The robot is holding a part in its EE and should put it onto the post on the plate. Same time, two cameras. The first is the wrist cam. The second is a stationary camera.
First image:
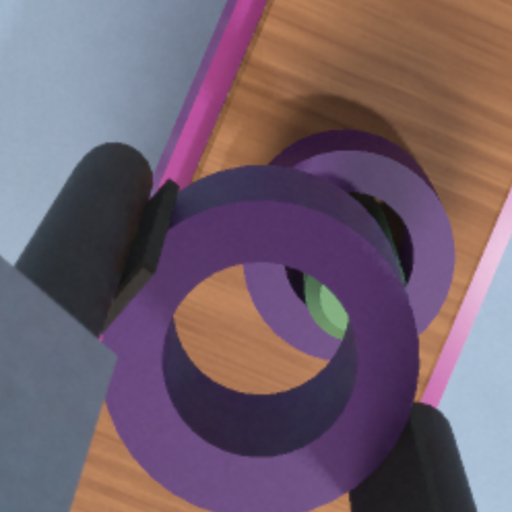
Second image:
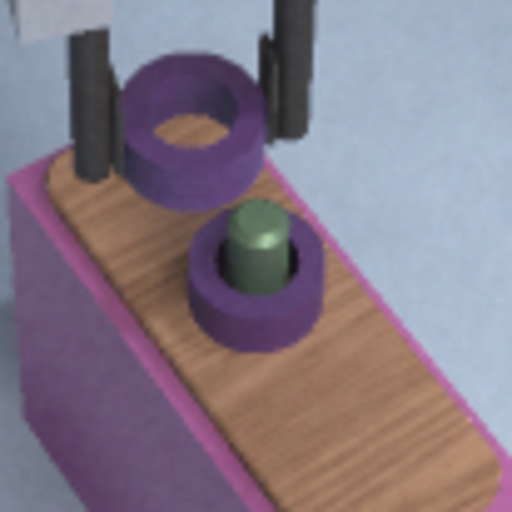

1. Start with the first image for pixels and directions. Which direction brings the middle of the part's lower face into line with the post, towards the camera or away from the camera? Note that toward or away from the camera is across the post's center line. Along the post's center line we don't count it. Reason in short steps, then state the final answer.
The first image: leading end at [261, 306], post at [356, 296]
The second image: leading end at [191, 151], post at [258, 217]
Let g be the gap along the axis, d the offset away from the first image's camera, and s the offset to the right in the first image
s ≈ -11.6 mm
In the first image it looks -0.8 mm out along the axis: 0.34 g + 0.94 d + 0.09 s = -0.8
In the second image it looks 13.3 mm out along the axis: 0.58 g - 0.36 d + 0.73 s = 13.3
Solving: g = 30.8 mm, d = -10.9 mm
=> Away
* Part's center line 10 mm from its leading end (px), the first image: [260, 342]
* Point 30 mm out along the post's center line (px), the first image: [375, 391]
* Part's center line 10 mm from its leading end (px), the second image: [191, 123]
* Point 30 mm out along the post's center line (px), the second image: [262, 136]
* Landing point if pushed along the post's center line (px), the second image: [190, 235]
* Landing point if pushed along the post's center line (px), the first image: [262, 223]

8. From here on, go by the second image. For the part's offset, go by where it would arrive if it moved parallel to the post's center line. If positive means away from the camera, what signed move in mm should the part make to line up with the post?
+5.2 mm

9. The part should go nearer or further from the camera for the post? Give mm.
Further, 5.2 mm.
